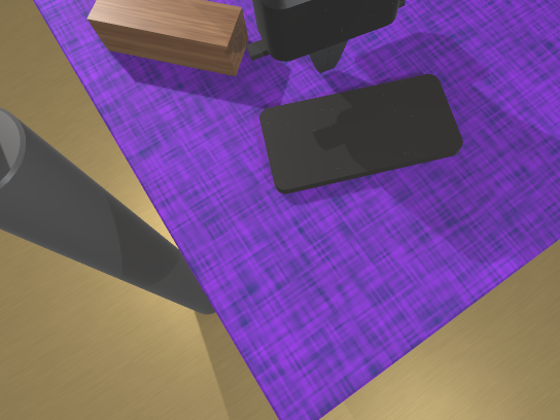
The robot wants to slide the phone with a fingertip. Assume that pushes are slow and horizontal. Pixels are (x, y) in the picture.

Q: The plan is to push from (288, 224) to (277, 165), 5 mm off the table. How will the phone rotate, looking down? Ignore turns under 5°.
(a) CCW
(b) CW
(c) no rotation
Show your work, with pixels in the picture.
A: In the picture, it goes mostly up.
The center of mass is at (359, 131).
The push's line passes left of the center of mass.
Pushing up, left of the center of mass, turns it clockwise.
Answer: b
